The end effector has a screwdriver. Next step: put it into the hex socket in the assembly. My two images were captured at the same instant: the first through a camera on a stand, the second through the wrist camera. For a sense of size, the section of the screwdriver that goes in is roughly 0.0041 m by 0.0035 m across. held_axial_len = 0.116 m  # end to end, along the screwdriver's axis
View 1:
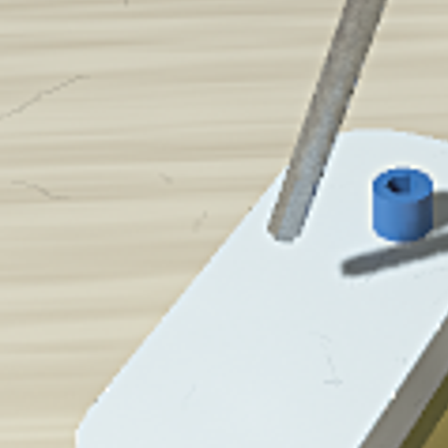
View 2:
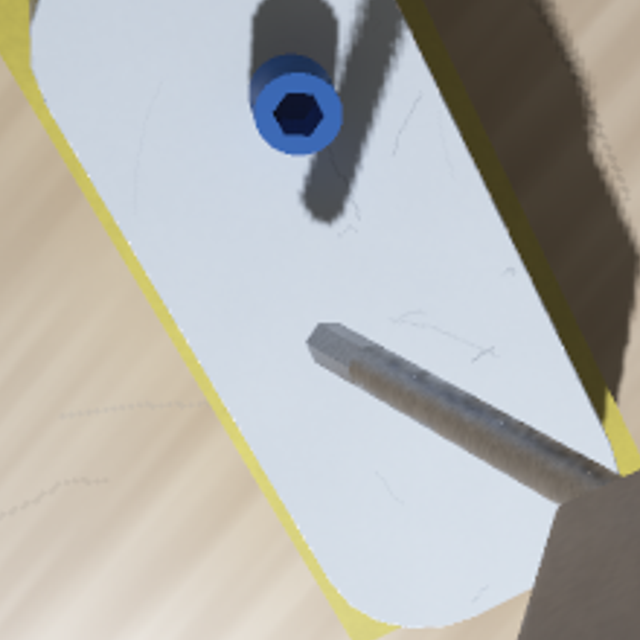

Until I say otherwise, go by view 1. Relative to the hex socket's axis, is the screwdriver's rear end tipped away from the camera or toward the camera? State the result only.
toward
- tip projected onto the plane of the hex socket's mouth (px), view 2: [321, 327]
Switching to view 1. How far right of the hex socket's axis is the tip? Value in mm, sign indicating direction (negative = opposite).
-14.3
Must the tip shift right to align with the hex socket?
yes
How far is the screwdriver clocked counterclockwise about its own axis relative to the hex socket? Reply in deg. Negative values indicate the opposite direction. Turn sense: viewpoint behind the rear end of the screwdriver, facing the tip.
-3
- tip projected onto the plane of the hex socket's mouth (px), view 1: [284, 257]
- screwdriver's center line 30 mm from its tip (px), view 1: [354, 33]
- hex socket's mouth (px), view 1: [402, 185]
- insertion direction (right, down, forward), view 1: [0.06, 0.76, 0.64]
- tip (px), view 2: [326, 342]
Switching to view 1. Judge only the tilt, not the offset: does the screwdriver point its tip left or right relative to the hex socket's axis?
left
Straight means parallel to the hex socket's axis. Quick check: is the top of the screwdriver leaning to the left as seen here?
No.
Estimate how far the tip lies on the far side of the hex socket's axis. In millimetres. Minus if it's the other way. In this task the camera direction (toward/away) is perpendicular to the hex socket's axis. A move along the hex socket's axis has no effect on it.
-14.1
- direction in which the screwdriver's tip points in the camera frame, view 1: [-0.23, 0.65, 0.72]
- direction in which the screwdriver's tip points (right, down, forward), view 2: [-0.59, -0.24, 0.77]
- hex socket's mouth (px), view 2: [298, 114]
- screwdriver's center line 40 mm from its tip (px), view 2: [536, 460]
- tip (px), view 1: [283, 233]
